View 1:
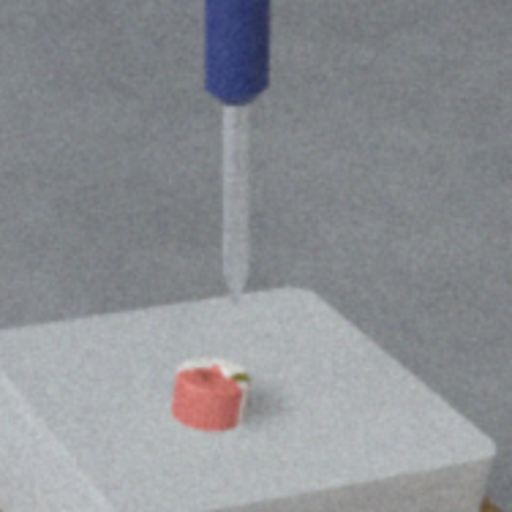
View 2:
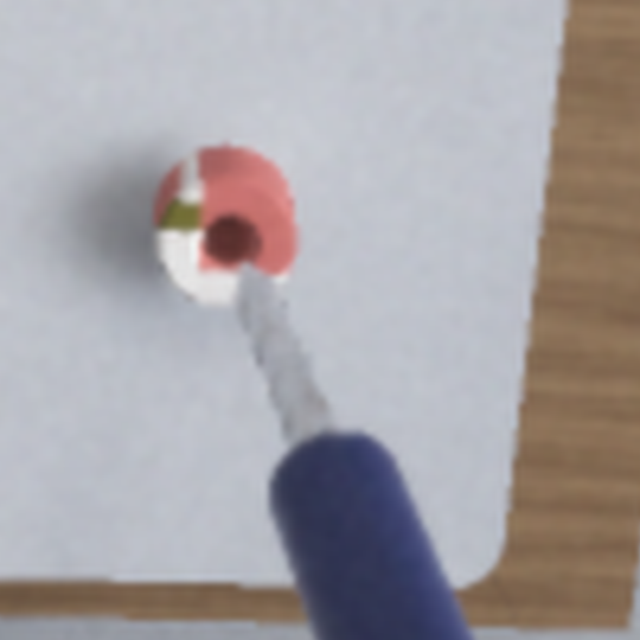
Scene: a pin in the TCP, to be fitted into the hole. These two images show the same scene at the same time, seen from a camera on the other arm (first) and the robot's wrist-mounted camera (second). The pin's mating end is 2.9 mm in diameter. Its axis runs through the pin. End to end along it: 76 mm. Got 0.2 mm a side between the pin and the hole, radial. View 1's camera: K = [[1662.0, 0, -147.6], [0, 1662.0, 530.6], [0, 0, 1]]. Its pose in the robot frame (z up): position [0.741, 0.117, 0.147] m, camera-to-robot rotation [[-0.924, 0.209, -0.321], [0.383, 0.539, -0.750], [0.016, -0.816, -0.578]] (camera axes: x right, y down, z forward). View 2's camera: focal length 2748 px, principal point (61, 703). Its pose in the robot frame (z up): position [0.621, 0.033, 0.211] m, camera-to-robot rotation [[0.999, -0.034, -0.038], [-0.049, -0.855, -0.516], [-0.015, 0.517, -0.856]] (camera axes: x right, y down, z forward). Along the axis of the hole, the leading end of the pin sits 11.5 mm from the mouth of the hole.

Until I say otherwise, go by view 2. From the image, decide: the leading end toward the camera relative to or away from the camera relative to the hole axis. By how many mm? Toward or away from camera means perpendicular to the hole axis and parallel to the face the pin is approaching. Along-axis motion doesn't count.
toward, 3 mm

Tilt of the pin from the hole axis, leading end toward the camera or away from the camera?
toward

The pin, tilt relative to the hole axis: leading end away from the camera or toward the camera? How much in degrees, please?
toward, 4°

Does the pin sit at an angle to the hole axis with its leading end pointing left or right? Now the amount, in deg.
left, 7°

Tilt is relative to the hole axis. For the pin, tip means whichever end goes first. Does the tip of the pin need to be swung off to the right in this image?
Yes.

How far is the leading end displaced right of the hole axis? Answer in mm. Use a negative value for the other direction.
1

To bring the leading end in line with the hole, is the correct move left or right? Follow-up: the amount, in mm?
left, 1 mm
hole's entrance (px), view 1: (213, 374)
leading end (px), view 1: (236, 304)
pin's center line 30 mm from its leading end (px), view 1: (237, 63)
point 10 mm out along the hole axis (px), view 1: (224, 303)
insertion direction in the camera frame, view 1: [-0.02, 0.82, 0.58]
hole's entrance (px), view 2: (227, 244)
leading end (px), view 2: (245, 265)
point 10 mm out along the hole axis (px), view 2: (233, 304)
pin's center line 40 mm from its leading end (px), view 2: (384, 617)
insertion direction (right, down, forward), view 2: [0.01, -0.52, 0.86]
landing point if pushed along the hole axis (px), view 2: (237, 197)
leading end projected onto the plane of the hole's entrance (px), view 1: (222, 387)

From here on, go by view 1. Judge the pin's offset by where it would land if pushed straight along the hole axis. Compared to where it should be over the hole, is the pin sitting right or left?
right
